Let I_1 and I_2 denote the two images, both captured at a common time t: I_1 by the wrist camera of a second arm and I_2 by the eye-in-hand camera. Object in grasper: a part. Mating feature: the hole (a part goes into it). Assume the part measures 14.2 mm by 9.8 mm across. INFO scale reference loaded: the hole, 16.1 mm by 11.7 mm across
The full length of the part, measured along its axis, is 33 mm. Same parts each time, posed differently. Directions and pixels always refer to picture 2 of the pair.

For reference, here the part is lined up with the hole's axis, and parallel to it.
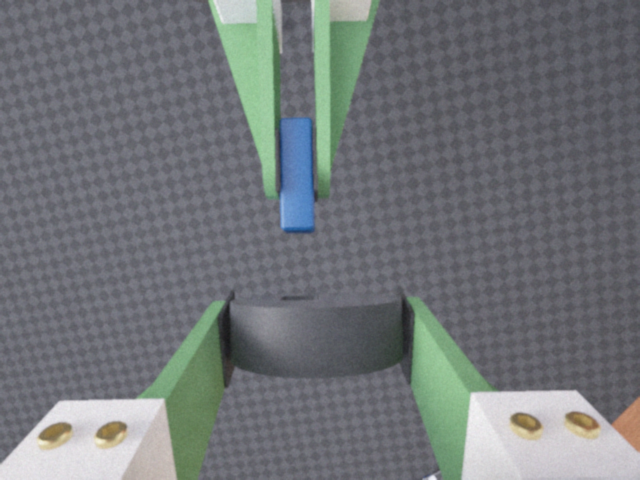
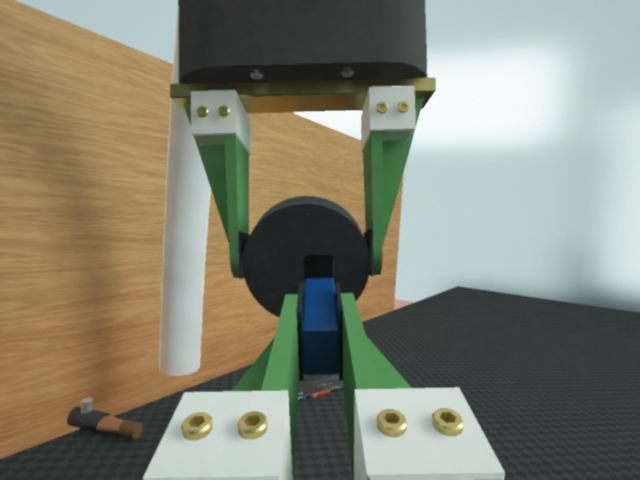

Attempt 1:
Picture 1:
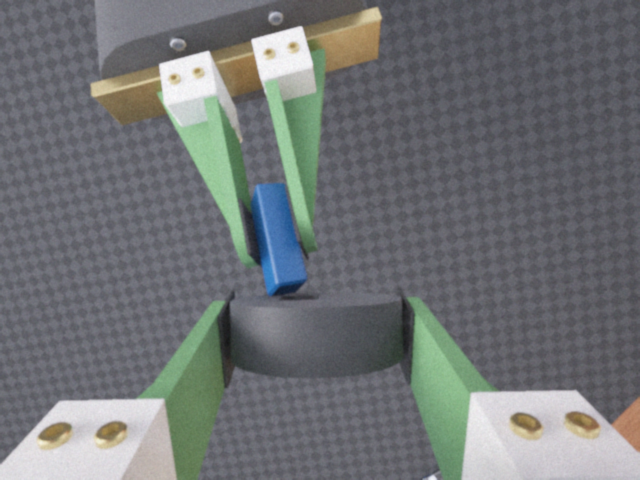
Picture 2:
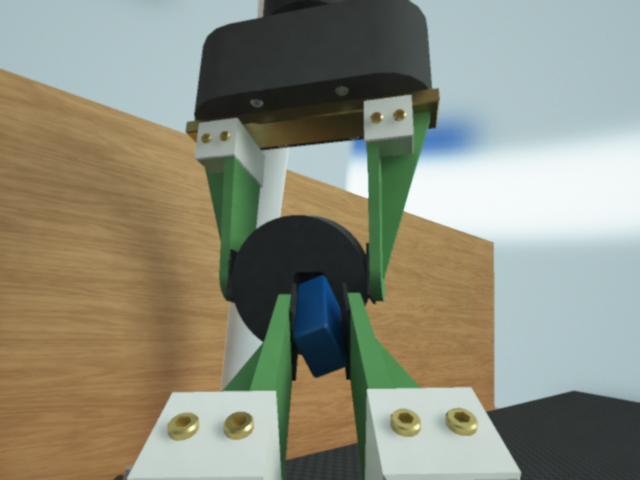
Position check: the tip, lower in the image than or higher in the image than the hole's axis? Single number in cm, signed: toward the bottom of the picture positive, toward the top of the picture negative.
0.0
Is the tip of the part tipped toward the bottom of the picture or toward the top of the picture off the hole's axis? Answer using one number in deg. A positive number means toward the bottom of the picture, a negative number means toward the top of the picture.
-14
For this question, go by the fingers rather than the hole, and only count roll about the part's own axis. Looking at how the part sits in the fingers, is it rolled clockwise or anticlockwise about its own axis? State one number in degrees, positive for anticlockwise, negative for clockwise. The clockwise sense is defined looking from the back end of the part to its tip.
23
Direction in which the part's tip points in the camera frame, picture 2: [0.00, -0.30, 0.95]

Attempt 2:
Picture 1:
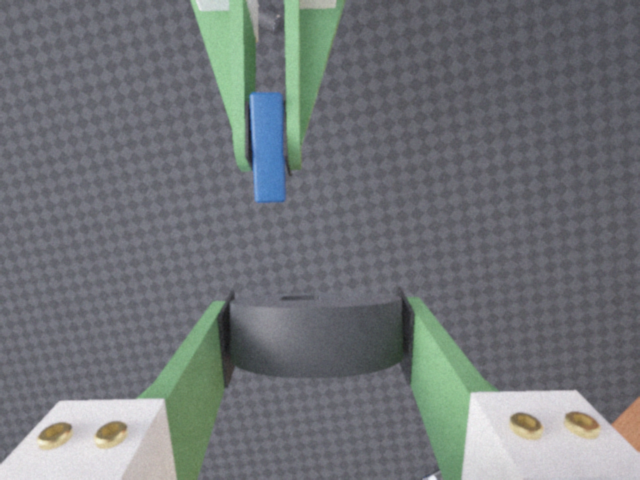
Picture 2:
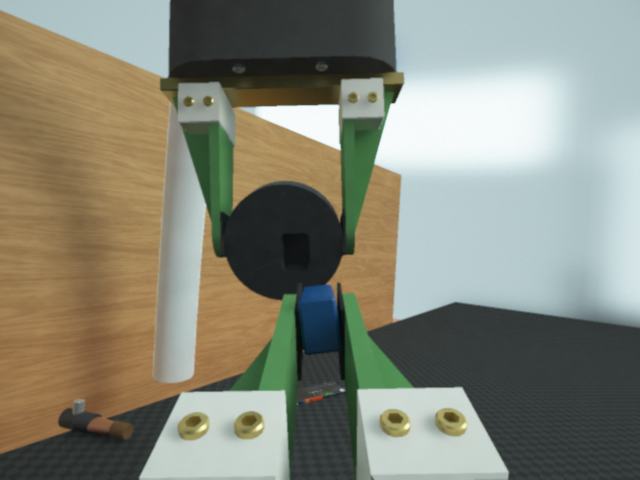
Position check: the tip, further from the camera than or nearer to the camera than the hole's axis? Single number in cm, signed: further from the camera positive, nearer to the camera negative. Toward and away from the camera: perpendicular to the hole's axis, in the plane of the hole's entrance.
0.9
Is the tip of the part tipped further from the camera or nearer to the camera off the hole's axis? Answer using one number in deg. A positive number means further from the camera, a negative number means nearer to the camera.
15
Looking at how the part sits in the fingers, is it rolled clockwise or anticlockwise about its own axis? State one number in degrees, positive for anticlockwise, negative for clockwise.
6
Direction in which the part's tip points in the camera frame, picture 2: [0.01, 0.01, 1.00]

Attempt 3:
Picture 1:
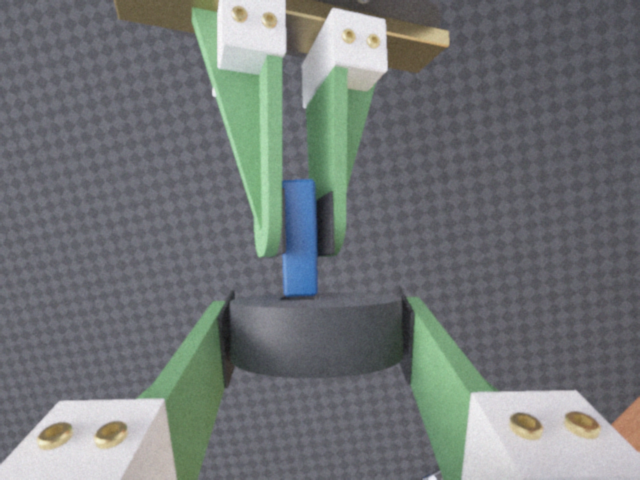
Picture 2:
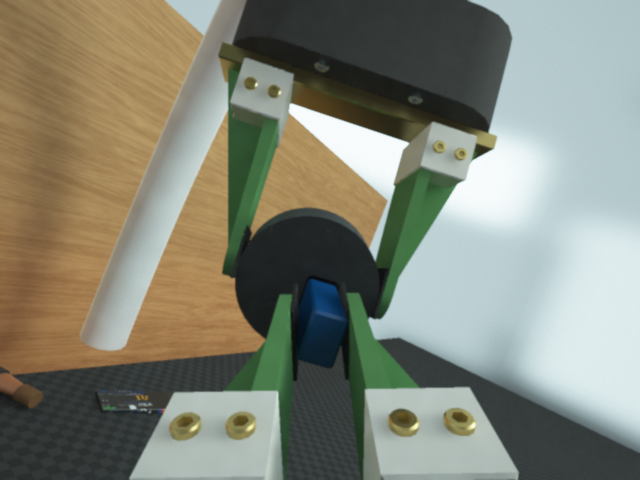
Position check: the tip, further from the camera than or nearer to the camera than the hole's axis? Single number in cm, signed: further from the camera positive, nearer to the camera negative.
0.0
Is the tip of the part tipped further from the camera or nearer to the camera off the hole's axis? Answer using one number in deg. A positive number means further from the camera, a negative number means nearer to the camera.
6
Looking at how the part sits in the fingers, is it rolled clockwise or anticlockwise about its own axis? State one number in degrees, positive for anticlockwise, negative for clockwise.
-19
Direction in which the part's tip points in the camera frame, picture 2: [-0.05, -0.15, 0.99]

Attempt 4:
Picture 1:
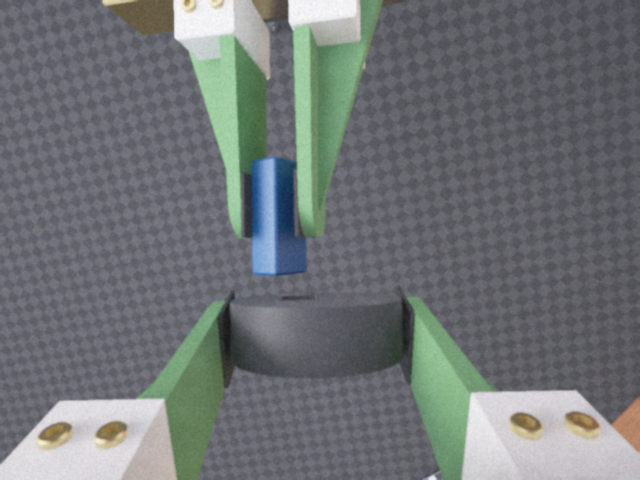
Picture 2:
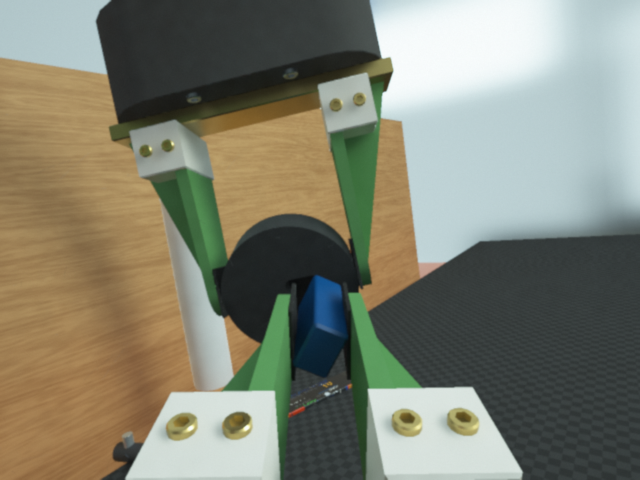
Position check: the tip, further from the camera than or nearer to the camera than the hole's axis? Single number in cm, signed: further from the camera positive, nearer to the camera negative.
-0.4
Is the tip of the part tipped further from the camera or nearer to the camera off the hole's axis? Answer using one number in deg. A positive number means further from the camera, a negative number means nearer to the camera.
3
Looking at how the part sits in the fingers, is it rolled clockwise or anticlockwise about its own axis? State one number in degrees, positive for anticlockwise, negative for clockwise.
-26
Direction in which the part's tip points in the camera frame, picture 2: [0.00, -0.30, 0.95]

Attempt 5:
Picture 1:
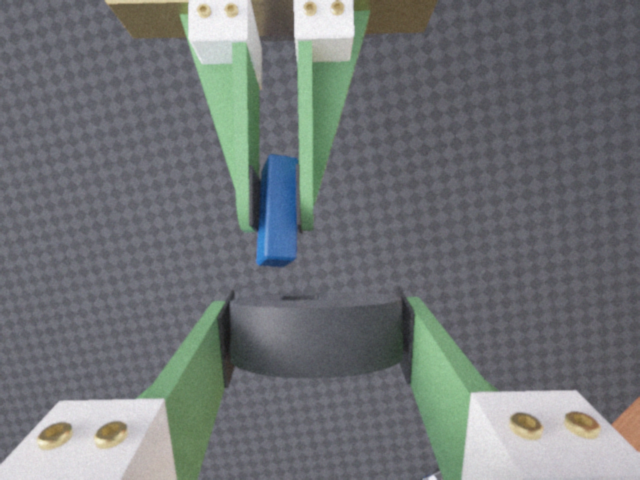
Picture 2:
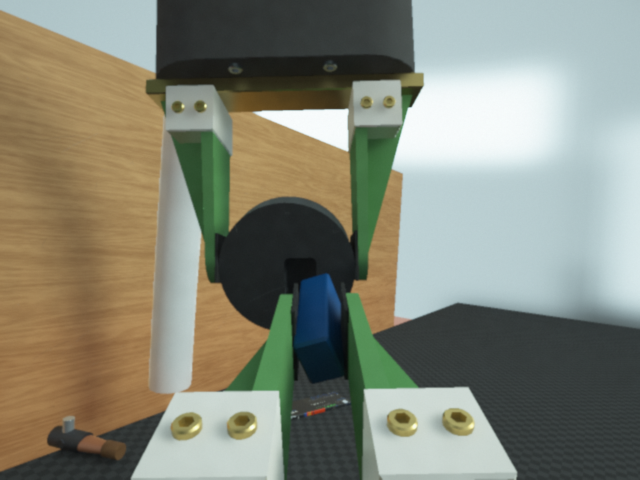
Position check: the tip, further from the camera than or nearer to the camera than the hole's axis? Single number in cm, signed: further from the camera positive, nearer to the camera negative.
0.1
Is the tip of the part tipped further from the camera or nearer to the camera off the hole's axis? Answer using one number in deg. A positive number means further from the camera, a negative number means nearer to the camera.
-11
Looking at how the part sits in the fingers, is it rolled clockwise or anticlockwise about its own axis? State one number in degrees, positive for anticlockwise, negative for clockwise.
19
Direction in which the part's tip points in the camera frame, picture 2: [0.03, -0.43, 0.90]
